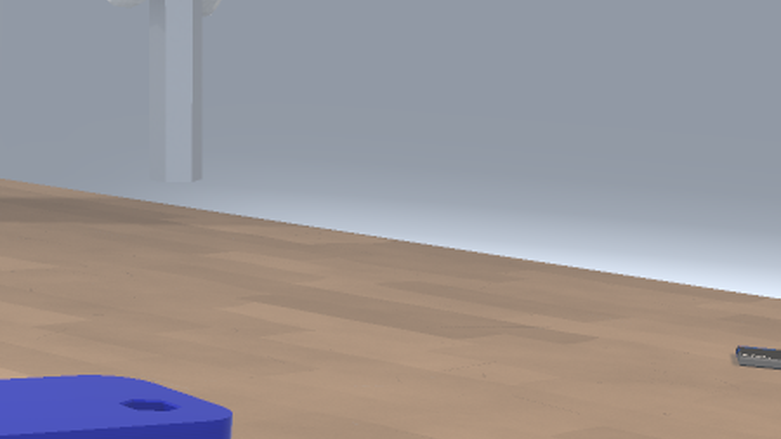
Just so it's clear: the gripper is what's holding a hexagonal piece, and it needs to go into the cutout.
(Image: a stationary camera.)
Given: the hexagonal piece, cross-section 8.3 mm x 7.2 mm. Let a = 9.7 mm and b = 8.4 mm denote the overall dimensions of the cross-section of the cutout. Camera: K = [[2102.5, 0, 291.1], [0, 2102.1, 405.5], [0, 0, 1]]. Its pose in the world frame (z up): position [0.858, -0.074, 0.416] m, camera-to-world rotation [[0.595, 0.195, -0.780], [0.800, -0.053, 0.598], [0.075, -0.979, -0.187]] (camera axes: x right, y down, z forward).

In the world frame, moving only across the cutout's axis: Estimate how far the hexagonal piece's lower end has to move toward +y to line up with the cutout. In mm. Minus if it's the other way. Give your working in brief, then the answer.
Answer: Move to the right ≈ -1.8 mm, along [0.56, 0.83, 0.00]
Move away from the viewer ≈ 2.2 mm, along [-0.83, 0.56, 0.00]
y: -1.8 × 0.83 + 2.2 × 0.56 = -0.3 mm
Answer: -0.3
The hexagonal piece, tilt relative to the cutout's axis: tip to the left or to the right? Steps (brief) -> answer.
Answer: Tip at (175, 179)
20 mm back along its center line: (175, 50)
If it were straight, that would be at (184, 51)
The difference has a component of 8.4 px to the left
At about 6.45 px/mm, that's 8.4 / 6.45 = 1.3 mm
Its top leans asin(1.3 / 20) = 4° that way, so its tip points to the right
Answer: Right
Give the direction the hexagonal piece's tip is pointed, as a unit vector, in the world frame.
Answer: [0.00, 0.08, -1.00]
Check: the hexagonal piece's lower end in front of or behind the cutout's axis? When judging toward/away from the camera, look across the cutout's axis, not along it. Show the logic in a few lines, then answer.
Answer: Tip at (175, 179), cutout at (150, 405)
Gap along the axis ≈ 36.8 mm
Pushed straight in, it lands at (161, 408)
Its miss has a component of 2.6 px toward the viewer
Scale that way ≈ 1.19 px/mm
Offset = 2.6 / 1.19 = 2.2 mm
Answer: In front
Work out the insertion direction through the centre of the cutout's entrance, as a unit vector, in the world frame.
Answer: [0.00, 0.00, -1.00]
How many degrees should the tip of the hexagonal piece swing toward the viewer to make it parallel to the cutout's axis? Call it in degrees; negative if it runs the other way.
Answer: 2
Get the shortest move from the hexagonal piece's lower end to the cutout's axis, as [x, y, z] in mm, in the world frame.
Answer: [-2.8, -0.2, 0.0]
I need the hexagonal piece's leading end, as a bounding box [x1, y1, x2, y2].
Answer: [150, 176, 200, 182]
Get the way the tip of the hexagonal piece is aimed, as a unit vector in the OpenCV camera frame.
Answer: [-0.01, 0.97, 0.23]
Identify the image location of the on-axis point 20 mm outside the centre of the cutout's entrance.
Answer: (158, 282)
